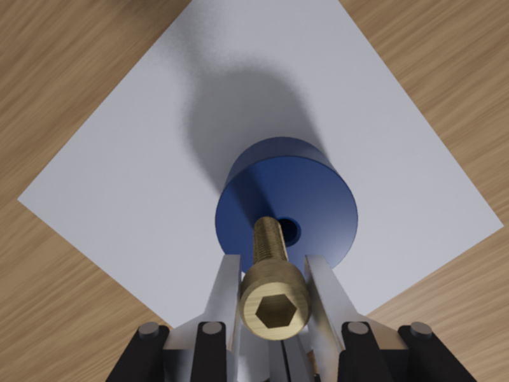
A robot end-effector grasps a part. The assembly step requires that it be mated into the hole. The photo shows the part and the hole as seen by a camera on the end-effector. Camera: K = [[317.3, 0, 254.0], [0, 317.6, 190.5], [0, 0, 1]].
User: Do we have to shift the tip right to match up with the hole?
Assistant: yes

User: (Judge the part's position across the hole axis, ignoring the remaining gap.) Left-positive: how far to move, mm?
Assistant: -10 mm

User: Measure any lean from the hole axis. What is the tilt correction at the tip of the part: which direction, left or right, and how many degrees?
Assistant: Right, 2°

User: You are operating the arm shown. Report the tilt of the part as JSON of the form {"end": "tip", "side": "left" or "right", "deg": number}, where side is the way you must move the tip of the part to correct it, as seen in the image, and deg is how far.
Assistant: {"end": "tip", "side": "right", "deg": 2}

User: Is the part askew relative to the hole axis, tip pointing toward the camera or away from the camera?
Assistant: away

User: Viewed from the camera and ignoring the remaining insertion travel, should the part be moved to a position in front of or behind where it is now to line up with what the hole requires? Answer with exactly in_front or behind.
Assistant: behind

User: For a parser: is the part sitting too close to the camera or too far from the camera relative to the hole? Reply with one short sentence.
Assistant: It is too close to the camera.

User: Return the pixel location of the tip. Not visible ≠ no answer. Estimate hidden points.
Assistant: [266, 228]

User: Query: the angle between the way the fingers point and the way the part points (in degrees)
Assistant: 0°

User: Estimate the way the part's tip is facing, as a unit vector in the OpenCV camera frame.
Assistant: [0.00, -0.23, 0.97]

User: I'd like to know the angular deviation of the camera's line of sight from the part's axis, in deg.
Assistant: 20°

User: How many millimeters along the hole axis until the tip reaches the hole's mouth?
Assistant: 1 mm

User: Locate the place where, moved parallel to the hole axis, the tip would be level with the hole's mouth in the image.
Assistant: [266, 228]

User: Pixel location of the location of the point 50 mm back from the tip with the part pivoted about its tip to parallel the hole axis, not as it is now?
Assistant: [267, 280]
